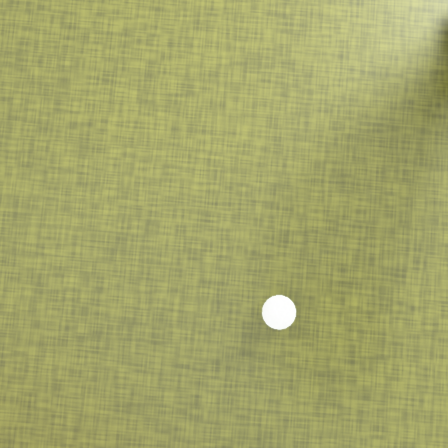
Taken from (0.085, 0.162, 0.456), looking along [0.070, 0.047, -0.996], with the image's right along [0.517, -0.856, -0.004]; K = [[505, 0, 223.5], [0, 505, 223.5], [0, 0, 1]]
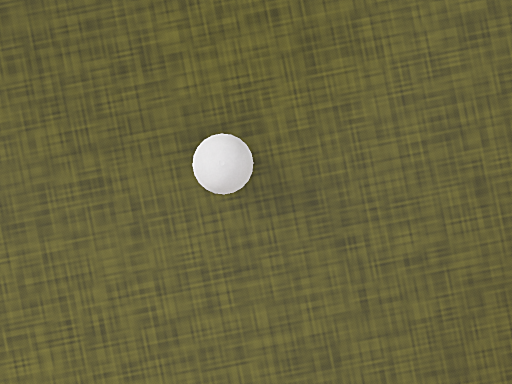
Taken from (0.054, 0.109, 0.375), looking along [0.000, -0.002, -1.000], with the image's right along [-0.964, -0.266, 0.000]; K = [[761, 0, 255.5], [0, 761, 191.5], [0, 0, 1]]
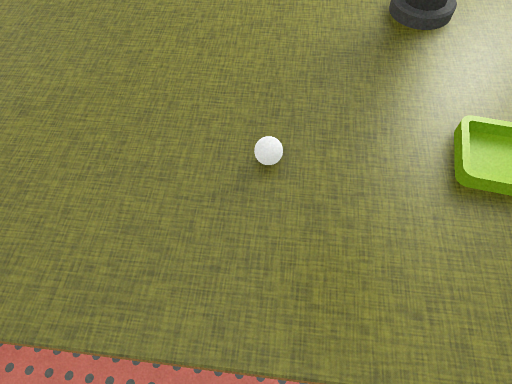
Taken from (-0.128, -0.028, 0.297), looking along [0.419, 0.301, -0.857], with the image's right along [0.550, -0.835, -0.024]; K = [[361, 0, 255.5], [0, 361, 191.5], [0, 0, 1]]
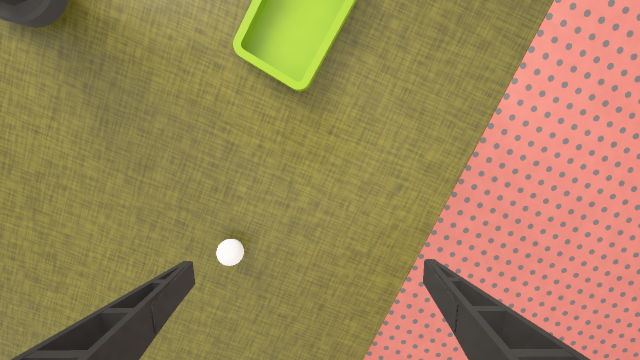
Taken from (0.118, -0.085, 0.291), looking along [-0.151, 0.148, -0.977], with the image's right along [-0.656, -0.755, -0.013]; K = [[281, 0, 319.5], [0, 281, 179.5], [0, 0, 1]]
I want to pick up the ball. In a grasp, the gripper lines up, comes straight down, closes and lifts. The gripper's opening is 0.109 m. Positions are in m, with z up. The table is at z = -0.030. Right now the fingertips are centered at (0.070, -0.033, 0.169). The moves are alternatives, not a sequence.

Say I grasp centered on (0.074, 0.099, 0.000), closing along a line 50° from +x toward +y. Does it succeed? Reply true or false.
false

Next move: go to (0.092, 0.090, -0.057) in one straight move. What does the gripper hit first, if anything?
The table

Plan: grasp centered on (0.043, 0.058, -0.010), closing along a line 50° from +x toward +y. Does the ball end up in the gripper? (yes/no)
no

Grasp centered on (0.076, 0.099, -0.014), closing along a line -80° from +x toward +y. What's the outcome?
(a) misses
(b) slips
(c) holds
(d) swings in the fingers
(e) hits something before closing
c

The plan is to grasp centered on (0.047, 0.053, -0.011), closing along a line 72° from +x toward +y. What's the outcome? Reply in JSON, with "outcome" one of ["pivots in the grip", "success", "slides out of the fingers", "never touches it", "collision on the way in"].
{"outcome": "collision on the way in"}

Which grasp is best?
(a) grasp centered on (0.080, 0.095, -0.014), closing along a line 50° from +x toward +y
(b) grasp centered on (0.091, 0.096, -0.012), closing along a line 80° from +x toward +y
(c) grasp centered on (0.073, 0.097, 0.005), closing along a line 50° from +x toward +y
(a)
